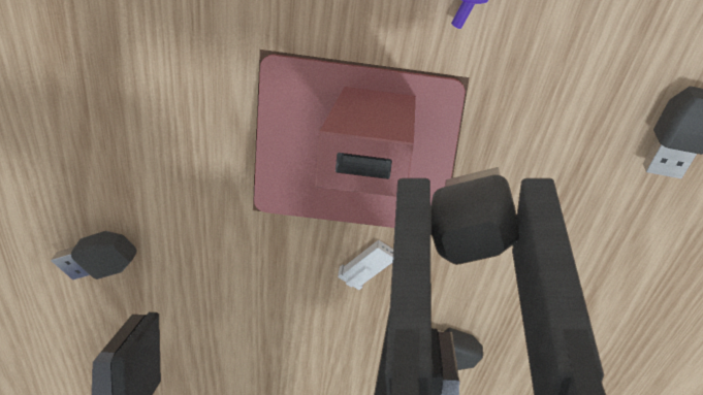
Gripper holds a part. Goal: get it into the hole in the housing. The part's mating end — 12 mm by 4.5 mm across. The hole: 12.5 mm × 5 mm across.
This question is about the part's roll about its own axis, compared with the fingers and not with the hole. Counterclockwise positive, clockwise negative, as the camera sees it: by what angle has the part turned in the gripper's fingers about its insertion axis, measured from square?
17°
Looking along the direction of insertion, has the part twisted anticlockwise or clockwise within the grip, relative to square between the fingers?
anticlockwise
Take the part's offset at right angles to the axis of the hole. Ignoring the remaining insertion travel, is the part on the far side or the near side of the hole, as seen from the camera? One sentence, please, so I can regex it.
It is on the far side.
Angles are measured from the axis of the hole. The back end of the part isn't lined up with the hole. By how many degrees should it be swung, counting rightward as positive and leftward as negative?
+5°
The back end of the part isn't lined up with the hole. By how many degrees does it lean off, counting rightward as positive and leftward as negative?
-5°
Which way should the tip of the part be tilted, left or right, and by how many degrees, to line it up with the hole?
Left, 5 degrees
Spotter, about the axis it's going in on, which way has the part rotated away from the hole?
Counterclockwise
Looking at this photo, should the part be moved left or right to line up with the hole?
It should be moved left.
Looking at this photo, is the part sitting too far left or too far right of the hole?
It's sitting too far right.
